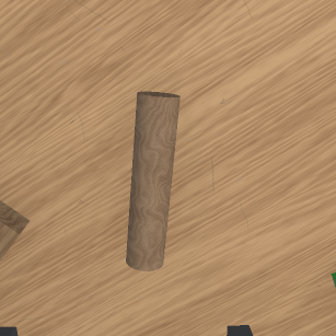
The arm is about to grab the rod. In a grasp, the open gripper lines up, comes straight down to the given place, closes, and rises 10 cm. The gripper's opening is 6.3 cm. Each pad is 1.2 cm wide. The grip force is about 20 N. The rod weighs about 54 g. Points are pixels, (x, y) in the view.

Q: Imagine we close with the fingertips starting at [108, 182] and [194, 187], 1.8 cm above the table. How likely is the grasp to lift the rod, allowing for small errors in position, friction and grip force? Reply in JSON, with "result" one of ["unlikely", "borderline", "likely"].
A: {"result": "borderline"}
